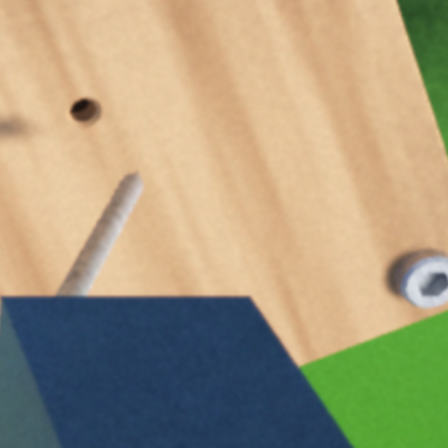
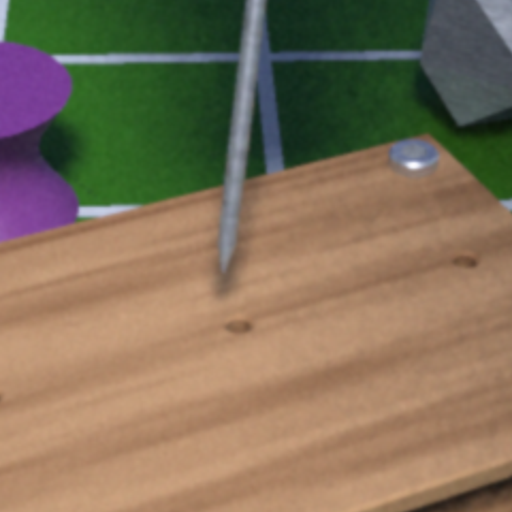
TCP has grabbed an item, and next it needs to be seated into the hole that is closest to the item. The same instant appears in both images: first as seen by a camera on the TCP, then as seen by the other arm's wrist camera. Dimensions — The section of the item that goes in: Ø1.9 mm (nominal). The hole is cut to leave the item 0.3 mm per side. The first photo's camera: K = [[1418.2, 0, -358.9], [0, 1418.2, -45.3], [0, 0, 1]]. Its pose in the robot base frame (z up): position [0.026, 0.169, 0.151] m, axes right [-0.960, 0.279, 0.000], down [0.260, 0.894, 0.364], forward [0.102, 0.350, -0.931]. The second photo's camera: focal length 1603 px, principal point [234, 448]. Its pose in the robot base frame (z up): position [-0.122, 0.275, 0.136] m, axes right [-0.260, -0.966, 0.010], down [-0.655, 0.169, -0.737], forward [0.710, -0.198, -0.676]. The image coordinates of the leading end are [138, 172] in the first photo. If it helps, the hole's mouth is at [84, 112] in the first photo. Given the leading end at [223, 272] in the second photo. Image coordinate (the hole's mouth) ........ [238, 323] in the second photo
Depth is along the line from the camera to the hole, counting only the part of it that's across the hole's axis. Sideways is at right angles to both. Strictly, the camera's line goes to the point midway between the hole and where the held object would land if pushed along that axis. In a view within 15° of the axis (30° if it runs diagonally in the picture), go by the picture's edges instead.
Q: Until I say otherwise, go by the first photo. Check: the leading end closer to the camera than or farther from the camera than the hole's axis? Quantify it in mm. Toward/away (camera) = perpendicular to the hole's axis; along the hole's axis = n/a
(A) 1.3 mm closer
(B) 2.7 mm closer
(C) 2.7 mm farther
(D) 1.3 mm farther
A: C

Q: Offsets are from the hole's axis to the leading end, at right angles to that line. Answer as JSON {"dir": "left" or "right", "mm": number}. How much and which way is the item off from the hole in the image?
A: {"dir": "right", "mm": 1.2}

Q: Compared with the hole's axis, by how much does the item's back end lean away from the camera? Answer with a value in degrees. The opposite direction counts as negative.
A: -23

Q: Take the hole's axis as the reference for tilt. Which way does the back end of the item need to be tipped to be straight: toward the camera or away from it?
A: The back end needs to be tipped away from the camera.

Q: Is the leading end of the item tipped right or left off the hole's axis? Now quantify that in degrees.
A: 20° right
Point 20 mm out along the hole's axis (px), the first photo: [157, 229]
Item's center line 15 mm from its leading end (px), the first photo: [101, 239]
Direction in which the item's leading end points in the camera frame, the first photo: [0.49, -0.22, 0.85]
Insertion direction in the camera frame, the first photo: [0.00, -0.36, 0.93]
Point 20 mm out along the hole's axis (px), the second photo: [241, 157]
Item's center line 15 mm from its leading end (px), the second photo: [241, 118]
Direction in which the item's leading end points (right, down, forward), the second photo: [-0.12, 0.97, 0.23]
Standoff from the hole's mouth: 8.3 mm
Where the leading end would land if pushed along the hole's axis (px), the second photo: [222, 338]
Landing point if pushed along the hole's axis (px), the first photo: [109, 127]
